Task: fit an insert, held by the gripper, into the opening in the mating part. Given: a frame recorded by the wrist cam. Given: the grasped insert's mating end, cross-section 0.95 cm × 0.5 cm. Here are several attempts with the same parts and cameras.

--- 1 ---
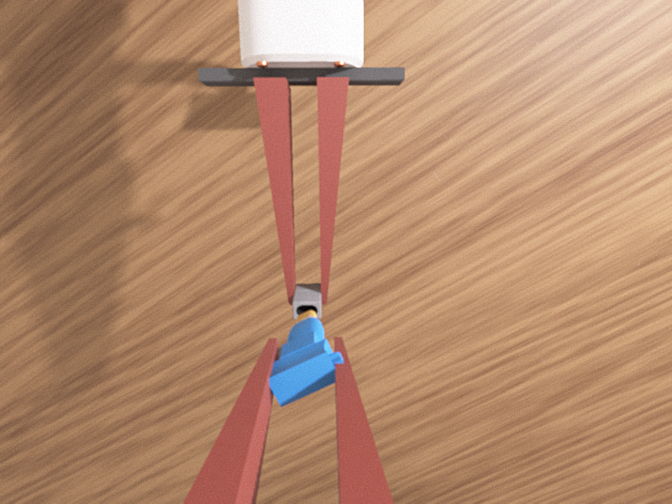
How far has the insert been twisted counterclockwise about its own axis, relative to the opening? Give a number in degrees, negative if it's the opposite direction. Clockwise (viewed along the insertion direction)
24.0
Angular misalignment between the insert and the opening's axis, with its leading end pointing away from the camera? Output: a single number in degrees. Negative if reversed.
8.2
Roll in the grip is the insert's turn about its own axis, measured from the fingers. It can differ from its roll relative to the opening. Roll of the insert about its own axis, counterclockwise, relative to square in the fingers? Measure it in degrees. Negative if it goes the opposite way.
24.1
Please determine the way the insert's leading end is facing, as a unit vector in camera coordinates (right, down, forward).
[-0.06, -0.18, 0.98]

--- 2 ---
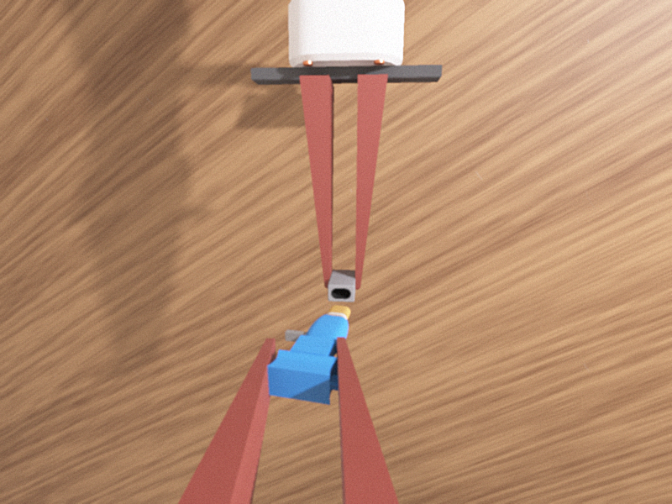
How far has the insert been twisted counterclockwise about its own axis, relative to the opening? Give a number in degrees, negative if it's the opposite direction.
0.0
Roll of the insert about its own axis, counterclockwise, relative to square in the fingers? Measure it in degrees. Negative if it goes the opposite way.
-0.3
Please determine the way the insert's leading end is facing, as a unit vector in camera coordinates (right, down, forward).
[0.25, -0.28, 0.93]

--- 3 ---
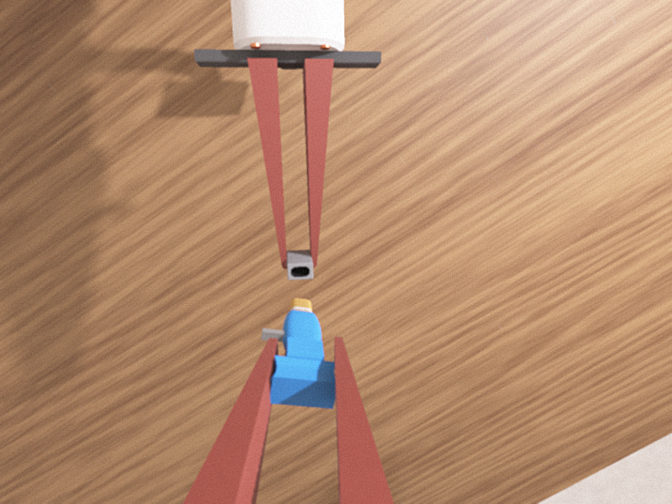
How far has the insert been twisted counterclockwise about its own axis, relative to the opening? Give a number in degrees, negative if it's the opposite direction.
-11.4
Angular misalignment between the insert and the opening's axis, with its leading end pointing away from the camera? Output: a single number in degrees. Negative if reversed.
-3.7
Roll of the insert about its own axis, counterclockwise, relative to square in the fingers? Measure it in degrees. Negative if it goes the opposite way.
-11.8
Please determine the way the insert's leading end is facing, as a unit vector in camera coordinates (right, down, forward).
[-0.10, -0.38, 0.92]

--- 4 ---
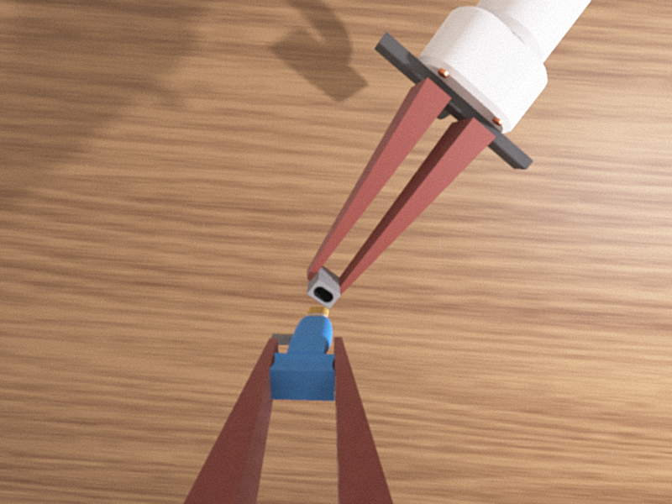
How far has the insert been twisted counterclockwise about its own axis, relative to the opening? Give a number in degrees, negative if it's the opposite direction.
37.3
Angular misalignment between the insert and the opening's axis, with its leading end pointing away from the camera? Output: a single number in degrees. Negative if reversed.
3.2
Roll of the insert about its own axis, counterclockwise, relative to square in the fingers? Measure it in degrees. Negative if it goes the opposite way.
-0.1
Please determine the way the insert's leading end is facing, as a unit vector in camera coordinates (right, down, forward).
[0.05, -0.27, 0.96]

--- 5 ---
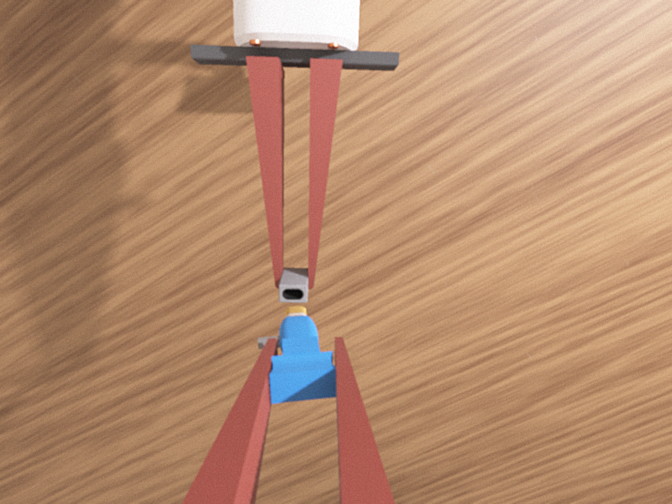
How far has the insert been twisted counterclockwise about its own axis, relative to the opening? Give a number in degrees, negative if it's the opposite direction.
2.1
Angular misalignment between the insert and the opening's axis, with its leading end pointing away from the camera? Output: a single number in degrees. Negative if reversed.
4.6
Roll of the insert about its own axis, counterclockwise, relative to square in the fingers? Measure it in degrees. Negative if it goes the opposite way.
0.2
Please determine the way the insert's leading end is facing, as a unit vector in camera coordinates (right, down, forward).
[-0.14, -0.27, 0.95]
